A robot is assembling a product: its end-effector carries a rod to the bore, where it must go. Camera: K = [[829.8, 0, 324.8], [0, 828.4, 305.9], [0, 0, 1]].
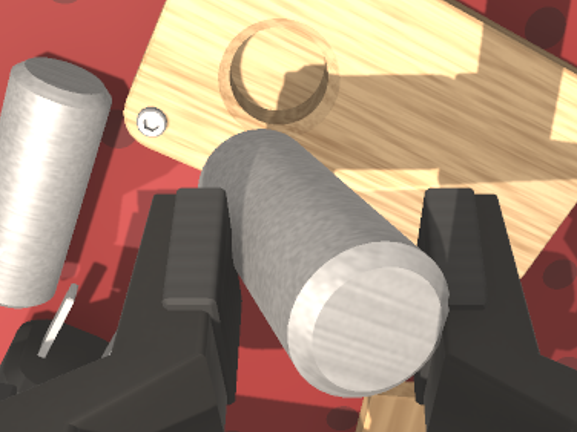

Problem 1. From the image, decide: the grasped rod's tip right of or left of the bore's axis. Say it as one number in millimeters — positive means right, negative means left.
-5
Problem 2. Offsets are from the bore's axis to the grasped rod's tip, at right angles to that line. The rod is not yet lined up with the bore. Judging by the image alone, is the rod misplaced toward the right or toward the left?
Toward the left
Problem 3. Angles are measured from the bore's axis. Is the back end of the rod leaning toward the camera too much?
Yes
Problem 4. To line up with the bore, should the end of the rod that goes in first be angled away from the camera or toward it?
toward
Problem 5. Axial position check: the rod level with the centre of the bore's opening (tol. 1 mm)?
no
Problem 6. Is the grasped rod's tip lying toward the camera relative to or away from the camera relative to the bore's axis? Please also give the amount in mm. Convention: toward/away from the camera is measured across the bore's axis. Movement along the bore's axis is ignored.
4 mm away
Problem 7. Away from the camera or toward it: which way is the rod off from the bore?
away
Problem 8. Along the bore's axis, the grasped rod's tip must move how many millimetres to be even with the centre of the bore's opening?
35 mm
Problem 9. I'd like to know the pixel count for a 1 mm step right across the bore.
5.5
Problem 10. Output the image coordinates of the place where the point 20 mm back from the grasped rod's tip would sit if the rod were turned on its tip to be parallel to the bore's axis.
x=257, y=250
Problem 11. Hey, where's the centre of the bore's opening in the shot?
x=279, y=80
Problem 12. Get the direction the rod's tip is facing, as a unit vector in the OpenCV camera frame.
[-0.33, -0.43, 0.84]
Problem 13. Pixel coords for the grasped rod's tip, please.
x=254, y=185
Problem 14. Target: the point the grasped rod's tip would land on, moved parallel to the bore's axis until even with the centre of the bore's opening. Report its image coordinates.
x=251, y=105
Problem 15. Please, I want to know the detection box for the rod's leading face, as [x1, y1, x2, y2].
[208, 138, 299, 229]
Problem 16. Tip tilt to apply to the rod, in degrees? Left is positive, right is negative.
-15°
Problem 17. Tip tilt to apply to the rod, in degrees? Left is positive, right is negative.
-15°
